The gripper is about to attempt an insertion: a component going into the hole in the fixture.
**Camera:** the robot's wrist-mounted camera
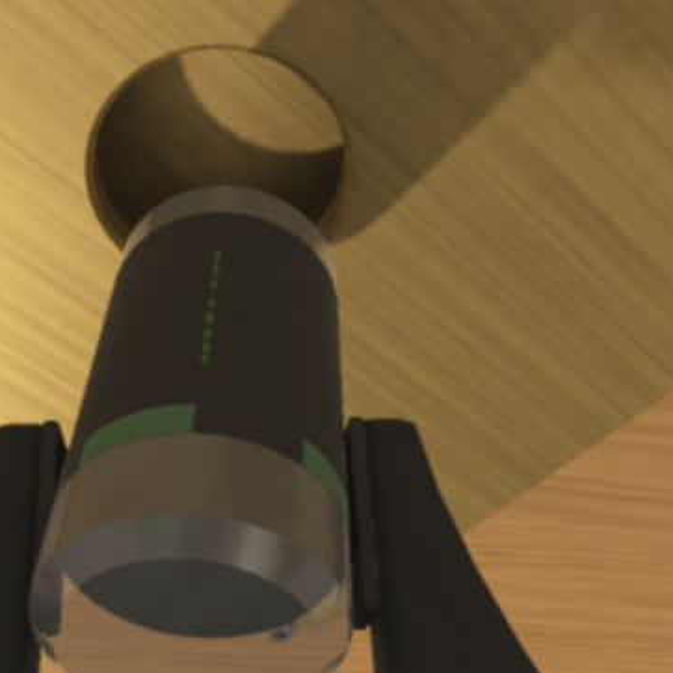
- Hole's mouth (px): (220,178)
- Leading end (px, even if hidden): (229,274)
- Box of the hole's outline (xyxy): [92, 52, 346, 286]
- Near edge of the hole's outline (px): (221,52)
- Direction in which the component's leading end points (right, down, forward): [0.04, -0.63, 0.77]
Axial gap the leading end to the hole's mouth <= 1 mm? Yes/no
No
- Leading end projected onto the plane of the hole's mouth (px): (229,233)
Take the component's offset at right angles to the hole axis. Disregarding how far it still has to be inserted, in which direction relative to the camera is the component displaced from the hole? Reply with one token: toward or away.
away
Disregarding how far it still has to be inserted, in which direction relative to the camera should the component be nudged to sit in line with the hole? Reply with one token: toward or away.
toward
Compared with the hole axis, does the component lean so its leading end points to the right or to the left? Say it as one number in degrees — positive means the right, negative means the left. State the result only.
+3
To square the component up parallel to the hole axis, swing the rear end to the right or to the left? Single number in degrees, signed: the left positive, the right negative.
-3
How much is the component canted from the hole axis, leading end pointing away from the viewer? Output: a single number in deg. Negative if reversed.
0
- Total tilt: 3 degrees
